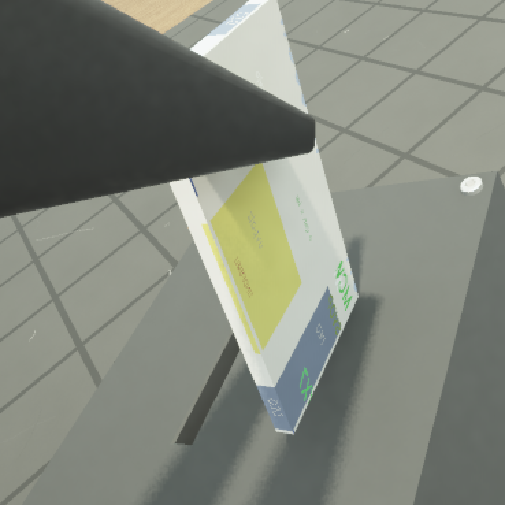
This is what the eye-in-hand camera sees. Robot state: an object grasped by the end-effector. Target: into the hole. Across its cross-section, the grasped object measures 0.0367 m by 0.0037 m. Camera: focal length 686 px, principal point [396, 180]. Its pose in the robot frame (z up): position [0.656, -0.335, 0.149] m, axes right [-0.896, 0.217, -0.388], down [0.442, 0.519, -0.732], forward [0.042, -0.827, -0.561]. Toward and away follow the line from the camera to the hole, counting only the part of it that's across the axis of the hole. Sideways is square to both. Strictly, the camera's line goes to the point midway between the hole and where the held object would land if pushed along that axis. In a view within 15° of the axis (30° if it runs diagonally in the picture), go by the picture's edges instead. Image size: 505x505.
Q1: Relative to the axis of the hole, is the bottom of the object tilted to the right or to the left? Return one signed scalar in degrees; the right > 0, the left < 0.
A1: -12

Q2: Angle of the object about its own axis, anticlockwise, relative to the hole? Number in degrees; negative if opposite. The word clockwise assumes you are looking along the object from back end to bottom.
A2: 1

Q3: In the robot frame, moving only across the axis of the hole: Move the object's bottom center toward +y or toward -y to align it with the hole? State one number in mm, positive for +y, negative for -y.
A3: -14.5

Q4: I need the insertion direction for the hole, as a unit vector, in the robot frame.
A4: [0.00, 0.00, -1.00]

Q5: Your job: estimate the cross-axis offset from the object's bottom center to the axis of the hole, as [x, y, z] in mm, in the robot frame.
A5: [24.8, -14.5, 0.0]

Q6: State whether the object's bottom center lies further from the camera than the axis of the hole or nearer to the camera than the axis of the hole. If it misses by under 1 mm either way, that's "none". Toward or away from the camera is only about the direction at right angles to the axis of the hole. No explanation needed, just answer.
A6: nearer

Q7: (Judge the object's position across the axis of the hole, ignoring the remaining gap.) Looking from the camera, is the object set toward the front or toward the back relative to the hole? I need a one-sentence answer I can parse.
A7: It is set toward the front.

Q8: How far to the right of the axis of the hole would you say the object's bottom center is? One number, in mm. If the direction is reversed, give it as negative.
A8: 16.8

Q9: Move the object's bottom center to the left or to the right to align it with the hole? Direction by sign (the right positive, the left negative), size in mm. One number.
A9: -16.8

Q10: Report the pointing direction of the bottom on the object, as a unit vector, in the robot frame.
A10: [0.23, 0.01, -0.97]

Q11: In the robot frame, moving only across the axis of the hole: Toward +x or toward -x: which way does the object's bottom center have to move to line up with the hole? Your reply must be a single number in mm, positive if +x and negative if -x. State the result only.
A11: 24.8
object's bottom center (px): [321, 358]
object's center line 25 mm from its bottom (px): [290, 268]
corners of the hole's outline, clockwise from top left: [248, 300], [264, 299], [190, 443], [173, 442]
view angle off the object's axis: 44°
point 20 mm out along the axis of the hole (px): [172, 310]
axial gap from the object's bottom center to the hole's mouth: 2.7 mm
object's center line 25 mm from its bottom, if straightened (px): [261, 280]
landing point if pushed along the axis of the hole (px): [327, 365]
